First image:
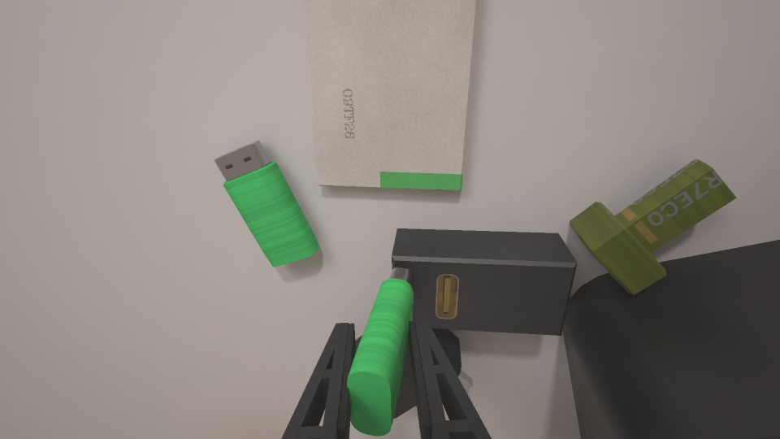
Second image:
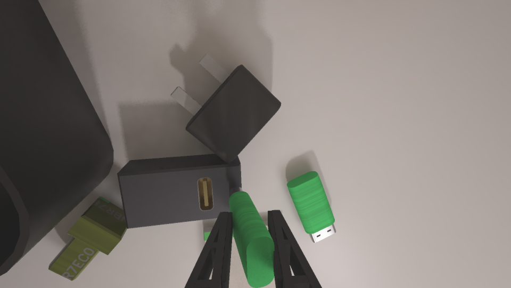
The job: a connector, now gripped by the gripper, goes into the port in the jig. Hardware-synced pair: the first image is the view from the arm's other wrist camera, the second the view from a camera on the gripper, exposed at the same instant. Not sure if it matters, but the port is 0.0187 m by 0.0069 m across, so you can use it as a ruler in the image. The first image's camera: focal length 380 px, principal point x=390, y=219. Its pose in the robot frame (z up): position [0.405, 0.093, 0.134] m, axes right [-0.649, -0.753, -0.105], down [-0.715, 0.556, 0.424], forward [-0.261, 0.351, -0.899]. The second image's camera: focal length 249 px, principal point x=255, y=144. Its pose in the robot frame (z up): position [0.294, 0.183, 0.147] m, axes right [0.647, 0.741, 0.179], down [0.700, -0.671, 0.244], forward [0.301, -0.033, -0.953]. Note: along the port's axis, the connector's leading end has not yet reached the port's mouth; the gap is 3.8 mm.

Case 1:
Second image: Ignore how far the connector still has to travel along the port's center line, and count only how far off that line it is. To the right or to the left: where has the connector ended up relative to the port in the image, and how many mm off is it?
To the right, 15.8 mm

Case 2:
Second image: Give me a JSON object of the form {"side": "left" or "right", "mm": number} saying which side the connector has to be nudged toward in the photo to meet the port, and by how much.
{"side": "left", "mm": 15.8}

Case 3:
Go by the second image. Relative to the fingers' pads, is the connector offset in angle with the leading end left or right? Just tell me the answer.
left

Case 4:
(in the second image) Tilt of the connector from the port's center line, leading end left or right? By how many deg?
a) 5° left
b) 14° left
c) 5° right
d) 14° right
a

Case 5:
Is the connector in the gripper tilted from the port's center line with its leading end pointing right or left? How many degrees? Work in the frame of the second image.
left, 5°

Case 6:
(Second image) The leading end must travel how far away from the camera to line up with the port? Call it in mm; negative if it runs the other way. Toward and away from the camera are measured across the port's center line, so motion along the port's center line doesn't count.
-5.5

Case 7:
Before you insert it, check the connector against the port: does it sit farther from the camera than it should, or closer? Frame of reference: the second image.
Farther

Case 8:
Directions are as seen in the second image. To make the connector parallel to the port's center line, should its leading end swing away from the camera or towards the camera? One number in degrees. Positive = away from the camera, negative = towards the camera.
0

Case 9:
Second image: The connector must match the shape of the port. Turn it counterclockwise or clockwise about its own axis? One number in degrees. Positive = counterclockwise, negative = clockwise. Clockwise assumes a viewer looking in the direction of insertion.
0
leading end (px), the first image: x=401, y=290
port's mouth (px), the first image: x=446, y=297
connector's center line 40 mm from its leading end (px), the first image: x=376, y=381
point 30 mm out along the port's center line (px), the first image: x=450, y=360
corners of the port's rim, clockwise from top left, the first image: x=438, y=274, x=458, y=275, x=455, y=318, x=436, y=317
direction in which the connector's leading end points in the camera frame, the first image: [0.19, -0.42, 0.89]
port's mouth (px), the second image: x=205, y=194
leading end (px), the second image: x=236, y=202
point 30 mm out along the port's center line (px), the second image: x=204, y=225
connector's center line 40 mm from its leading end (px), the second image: x=255, y=250
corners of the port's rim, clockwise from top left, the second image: x=197, y=178, x=210, y=177, x=213, y=209, x=200, y=210
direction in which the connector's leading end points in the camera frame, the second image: [-0.26, -0.24, 0.94]
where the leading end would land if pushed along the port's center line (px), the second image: x=235, y=199
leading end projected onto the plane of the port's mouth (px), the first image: x=402, y=283

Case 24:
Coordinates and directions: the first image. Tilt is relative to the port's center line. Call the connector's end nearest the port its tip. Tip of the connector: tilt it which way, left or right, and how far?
5° to the left

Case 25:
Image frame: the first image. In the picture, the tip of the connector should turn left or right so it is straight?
left
